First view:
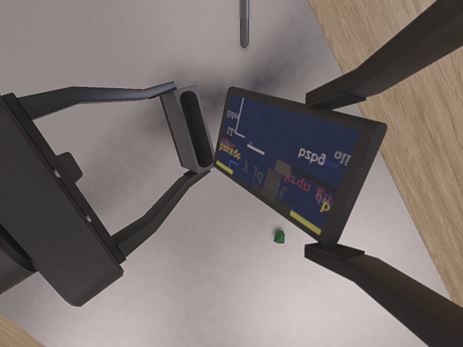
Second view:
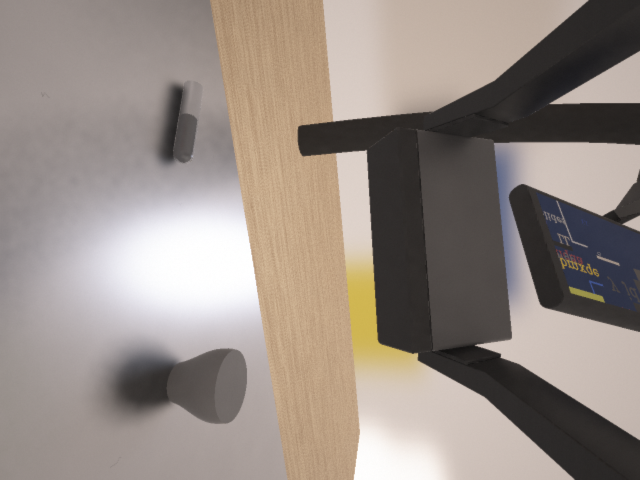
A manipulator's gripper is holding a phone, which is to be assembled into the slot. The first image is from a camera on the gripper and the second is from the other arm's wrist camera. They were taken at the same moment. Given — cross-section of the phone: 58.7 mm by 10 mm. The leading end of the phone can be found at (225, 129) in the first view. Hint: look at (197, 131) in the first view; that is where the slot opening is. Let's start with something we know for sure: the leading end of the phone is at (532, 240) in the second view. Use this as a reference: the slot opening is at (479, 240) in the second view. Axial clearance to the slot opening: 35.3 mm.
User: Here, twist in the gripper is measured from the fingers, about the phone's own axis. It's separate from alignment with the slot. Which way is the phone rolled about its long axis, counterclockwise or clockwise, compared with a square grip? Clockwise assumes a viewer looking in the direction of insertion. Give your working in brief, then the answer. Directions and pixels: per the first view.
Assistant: Across its tip, its midline runs from (217, 167) to (234, 86)
Square in the fingers, that would run from (216, 167) to (235, 87)
So it's rolled about 2° counterclockwise
Answer: Counterclockwise

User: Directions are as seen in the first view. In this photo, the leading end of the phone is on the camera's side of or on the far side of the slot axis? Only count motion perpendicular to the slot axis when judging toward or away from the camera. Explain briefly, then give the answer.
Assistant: The first view: tip at (225, 129), slot at (197, 131)
The second view: tip at (532, 240), slot at (479, 240)
Let g be the gap along the axis, d the offset away from the first view's camera, and s the offset downward in the first view
s ≈ -2.4 mm
In the first view it looks 19.5 mm out along the axis: 0.41 g + 0.91 d + 0.01 s = 19.5
In the second view it looks 20.1 mm out along the axis: 0.69 g - 0.65 d + 0.31 s = 20.1
Solving: g = 35.4 mm, d = 5.5 mm
Answer: Far side

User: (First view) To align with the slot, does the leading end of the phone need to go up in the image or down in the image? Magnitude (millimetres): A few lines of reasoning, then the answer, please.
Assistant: Tip at (225, 129), slot at (197, 131)
Gap along the axis ≈ 35.3 mm
Pushed straight in, it lands at (203, 128)
Its miss has a component of 3.0 px up in the image
Scale that way ≈ 1.23 px/mm
Offset = 3.0 / 1.23 = 2.4 mm
Answer: Down, 2.4 mm

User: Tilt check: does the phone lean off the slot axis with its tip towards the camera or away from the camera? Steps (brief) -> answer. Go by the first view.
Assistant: Tip at (225, 129)
50 mm back along its center line: (273, 152)
If it were straight, that would be at (271, 131)
The difference has a component of 5.6 px away from the camera
At about 1.37 px/mm, that's 5.6 / 1.37 = 4.1 mm
Its rear end leans asin(4.1 / 50) = 5° that way, so its tip points towards the camera
Answer: Towards

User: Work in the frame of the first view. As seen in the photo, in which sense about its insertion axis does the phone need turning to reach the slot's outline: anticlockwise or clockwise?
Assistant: anticlockwise

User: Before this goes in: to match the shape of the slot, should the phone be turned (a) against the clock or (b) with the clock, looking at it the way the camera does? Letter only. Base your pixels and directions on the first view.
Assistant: a

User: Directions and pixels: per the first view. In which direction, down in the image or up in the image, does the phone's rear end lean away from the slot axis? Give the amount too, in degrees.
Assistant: Down, 13 deg

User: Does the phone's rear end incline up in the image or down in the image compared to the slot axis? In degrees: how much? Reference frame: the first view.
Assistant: Down, 13 deg

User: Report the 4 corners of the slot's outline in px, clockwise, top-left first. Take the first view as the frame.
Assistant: (177, 93), (195, 89), (214, 163), (199, 169)

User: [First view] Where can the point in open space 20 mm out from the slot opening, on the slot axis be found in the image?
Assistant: (208, 131)

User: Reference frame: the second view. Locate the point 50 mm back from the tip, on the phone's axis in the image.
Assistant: (608, 266)

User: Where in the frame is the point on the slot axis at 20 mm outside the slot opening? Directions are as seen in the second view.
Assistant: (519, 240)

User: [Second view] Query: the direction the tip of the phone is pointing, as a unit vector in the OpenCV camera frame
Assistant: [-0.91, -0.24, -0.33]

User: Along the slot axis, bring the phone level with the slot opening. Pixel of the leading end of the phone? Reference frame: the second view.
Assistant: (467, 241)

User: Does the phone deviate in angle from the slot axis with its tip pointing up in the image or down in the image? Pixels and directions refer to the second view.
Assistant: Up

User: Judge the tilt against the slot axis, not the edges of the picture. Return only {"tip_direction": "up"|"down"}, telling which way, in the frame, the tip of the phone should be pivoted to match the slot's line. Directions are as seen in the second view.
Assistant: {"tip_direction": "down"}

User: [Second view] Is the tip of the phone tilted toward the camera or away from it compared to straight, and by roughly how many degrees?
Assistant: Away from the camera, 2°

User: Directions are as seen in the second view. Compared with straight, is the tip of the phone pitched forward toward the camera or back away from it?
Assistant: The tip is pitched back away from the camera.
